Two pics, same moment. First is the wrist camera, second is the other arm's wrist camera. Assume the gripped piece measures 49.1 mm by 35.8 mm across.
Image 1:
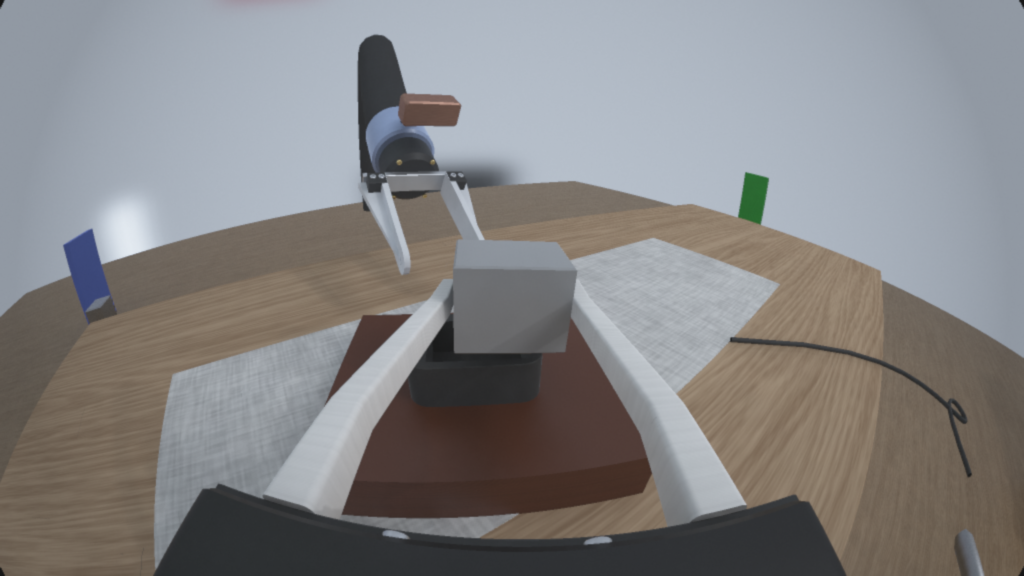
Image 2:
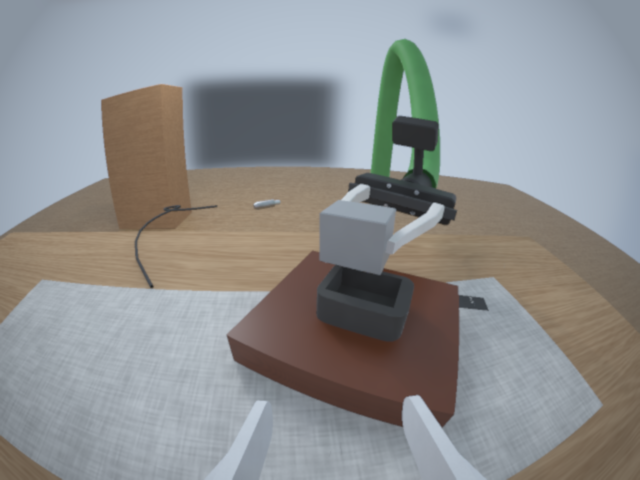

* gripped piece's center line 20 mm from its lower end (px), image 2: (358, 235)
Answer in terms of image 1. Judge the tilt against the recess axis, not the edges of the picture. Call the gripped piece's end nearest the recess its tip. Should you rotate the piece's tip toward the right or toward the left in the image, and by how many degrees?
Toward the right, 2°
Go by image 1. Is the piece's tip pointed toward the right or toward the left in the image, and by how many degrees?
Toward the left, 2°
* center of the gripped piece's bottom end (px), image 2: (356, 257)
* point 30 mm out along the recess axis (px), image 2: (370, 250)
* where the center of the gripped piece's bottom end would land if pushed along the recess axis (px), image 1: (506, 353)
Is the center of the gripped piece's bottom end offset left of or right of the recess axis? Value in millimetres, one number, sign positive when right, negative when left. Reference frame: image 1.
15.0
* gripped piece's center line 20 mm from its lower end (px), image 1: (509, 295)
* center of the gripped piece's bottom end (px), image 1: (506, 333)
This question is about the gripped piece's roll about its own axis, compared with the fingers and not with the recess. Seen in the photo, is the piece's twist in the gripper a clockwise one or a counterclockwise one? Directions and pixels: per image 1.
It's a counterclockwise twist.
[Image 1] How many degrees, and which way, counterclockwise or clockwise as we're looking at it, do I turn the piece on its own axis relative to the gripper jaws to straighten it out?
7 degrees clockwise
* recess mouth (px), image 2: (365, 284)
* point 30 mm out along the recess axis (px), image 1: (475, 287)
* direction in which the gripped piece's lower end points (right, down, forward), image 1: [-0.06, 0.91, 0.41]
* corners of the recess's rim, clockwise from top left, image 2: (342, 264), (402, 279), (393, 307), (324, 288)
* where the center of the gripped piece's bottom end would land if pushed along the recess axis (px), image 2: (354, 270)
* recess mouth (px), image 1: (477, 338)
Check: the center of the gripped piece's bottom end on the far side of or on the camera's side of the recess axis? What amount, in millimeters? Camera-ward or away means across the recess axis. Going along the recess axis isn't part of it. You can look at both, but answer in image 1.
camera's side, 13.8 mm
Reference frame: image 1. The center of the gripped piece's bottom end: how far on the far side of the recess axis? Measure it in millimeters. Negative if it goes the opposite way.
-13.8
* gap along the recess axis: 12.0 mm
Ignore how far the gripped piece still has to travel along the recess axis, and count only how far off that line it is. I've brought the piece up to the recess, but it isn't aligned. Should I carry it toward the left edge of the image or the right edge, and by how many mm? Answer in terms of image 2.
The right edge, 10.3 mm
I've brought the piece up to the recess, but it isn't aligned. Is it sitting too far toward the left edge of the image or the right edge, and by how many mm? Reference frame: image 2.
The left edge, 10.3 mm
